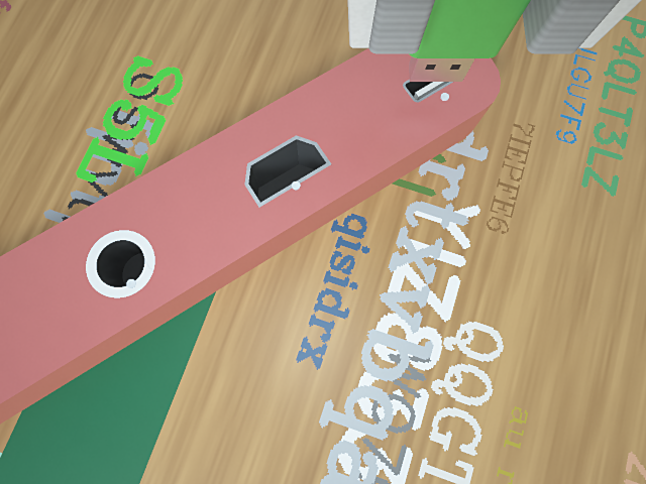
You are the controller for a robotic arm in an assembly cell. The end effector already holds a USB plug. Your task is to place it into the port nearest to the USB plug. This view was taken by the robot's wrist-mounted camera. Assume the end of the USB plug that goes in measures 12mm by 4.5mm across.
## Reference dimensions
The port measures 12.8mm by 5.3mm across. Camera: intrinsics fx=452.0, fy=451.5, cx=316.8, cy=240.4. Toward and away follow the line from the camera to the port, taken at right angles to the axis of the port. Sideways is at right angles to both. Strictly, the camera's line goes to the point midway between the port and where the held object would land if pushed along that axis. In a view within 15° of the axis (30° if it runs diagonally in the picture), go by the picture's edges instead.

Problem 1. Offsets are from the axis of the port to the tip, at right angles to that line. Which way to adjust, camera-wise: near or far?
Far.
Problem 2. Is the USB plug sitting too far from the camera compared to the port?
No
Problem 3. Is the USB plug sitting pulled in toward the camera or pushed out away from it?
Pulled in toward the camera, 4 mm.
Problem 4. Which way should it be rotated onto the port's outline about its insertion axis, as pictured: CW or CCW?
CCW
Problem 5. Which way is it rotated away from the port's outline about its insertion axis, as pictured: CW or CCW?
CW
